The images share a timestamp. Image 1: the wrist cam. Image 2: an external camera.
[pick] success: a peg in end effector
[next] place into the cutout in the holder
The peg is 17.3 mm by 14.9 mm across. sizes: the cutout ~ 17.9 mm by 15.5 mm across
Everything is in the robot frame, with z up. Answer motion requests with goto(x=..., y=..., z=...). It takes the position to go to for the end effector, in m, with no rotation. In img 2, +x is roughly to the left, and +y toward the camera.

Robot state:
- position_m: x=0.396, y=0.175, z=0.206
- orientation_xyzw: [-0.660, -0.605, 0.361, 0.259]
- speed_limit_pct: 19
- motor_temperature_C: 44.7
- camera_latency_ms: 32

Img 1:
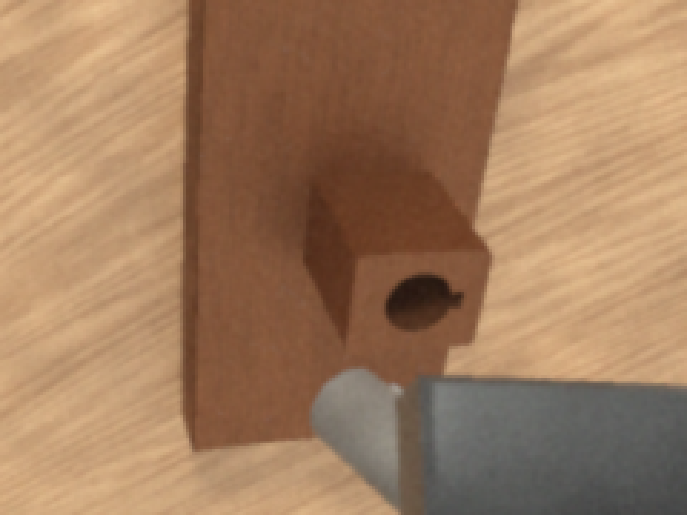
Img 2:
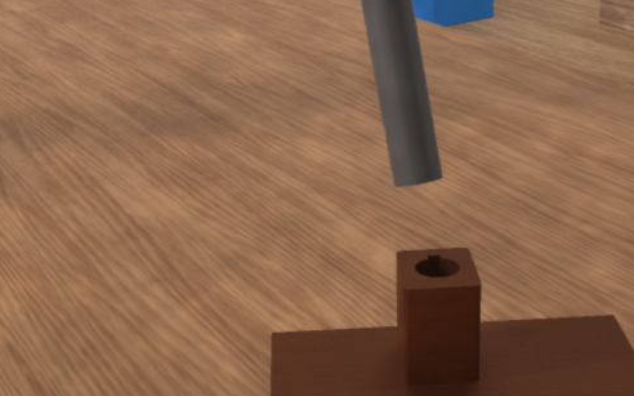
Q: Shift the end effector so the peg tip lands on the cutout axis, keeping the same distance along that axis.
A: goto(x=0.386, y=0.145, z=0.206)

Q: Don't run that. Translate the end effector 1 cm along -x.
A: goto(x=0.386, y=0.175, z=0.206)
